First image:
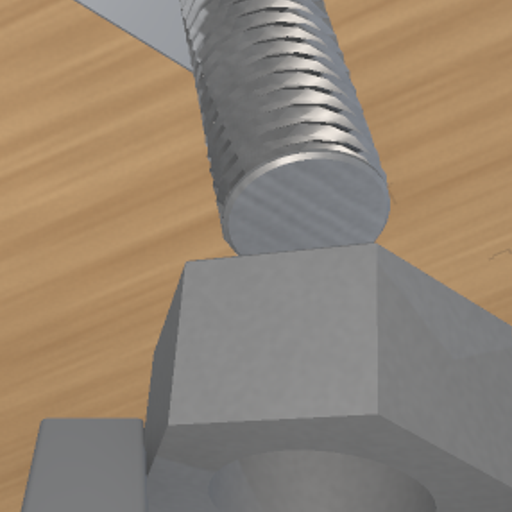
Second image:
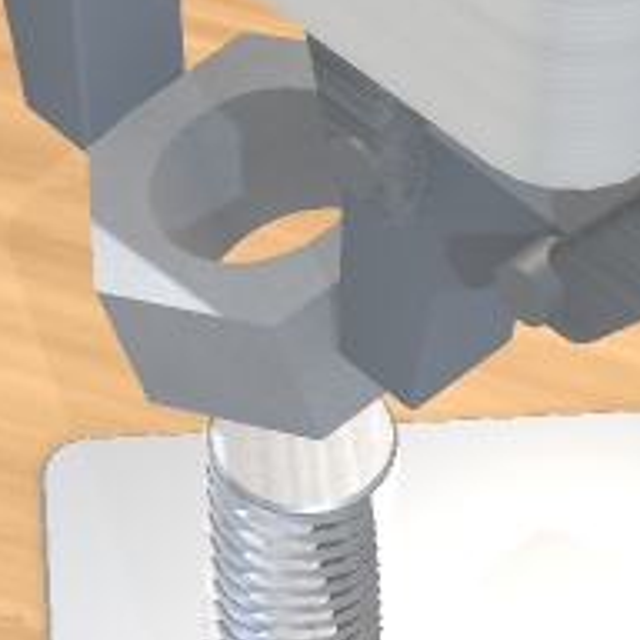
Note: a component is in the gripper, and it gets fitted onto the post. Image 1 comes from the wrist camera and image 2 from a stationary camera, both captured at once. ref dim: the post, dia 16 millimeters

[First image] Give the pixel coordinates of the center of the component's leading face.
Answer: [324, 337]

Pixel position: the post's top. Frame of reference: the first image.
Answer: [307, 218]

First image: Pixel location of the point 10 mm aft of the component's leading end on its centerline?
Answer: [321, 455]

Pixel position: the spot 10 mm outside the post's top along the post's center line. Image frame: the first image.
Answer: [329, 302]

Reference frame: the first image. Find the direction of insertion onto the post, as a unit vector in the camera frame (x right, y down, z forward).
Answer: [-0.05, -0.56, 0.83]

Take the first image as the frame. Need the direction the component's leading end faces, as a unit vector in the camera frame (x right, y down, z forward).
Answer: [0.14, -0.71, 0.69]

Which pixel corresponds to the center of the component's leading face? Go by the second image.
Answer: [305, 292]

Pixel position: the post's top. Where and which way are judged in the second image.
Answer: [302, 433]

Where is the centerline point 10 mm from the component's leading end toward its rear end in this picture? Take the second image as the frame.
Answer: [271, 206]

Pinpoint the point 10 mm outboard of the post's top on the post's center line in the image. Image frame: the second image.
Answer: [306, 353]

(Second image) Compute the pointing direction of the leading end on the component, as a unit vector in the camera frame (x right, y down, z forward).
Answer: [0.27, 0.52, 0.81]

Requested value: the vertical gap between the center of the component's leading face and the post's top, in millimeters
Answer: 14.8 mm

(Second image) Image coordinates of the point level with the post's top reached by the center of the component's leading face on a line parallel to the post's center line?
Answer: [300, 413]

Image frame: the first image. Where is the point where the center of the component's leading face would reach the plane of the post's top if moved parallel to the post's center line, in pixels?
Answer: [291, 209]

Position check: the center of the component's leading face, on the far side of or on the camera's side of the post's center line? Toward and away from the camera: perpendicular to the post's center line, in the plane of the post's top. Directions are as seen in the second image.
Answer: far side

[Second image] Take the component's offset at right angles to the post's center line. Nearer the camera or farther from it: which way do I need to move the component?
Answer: Nearer the camera.

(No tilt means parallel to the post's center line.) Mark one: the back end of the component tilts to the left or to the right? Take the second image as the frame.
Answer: left

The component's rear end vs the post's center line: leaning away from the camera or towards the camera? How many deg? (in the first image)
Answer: away, 8°

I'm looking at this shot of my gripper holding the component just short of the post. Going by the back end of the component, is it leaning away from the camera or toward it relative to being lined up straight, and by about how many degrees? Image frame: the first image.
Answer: Away from the camera, 8°
